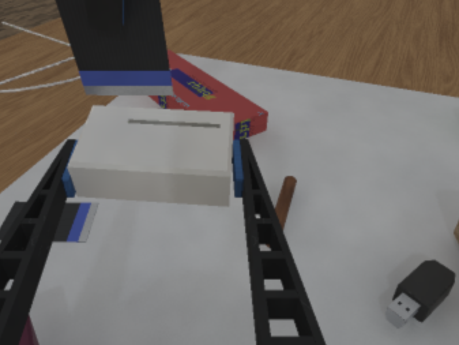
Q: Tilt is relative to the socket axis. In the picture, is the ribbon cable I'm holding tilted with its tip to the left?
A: No
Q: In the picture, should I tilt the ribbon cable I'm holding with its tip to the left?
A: Yes
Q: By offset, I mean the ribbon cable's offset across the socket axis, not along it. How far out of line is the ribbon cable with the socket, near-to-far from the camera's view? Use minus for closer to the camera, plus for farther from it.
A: +10 mm
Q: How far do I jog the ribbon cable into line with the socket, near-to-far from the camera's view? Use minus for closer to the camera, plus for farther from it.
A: -10 mm
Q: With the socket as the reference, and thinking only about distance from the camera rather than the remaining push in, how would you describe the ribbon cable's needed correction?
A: Closer to the camera
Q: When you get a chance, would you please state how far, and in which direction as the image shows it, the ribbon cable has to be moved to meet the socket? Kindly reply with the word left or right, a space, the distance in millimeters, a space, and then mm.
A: right 13 mm
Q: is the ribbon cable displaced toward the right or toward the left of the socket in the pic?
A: toward the left
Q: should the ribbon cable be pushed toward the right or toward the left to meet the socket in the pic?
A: toward the right
